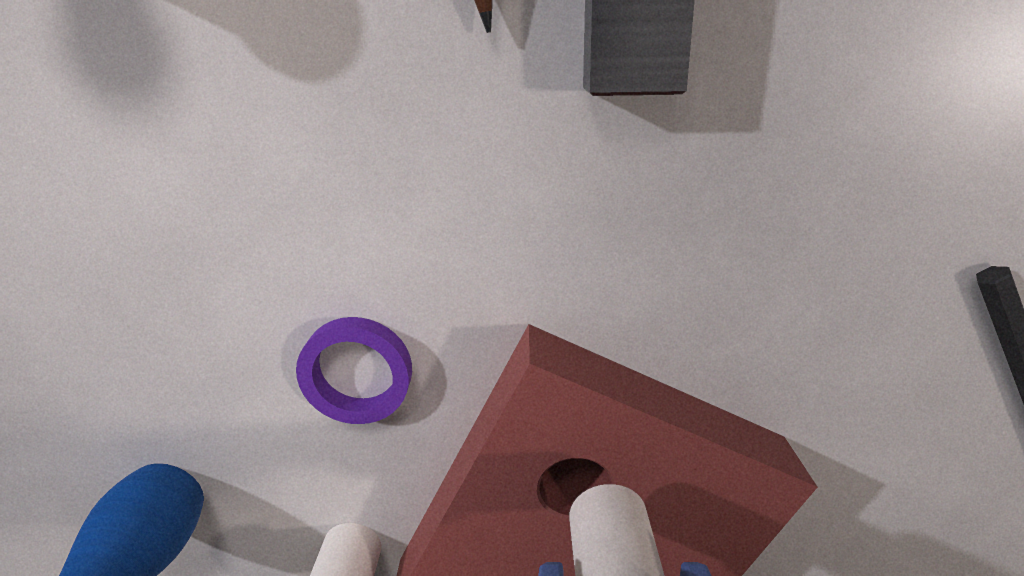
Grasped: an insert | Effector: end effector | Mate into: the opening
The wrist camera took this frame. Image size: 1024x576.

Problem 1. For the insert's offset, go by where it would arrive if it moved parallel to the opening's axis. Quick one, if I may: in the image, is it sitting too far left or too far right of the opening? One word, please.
right

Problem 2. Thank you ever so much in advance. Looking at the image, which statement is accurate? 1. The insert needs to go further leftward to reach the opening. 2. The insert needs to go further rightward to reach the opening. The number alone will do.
1

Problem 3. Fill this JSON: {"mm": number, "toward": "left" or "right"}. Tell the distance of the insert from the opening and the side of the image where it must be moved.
{"mm": 6.1, "toward": "left"}

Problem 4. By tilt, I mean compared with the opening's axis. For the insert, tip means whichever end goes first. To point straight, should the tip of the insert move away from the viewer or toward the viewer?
toward

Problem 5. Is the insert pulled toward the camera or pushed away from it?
pulled

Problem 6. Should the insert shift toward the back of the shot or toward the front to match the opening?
Toward the back
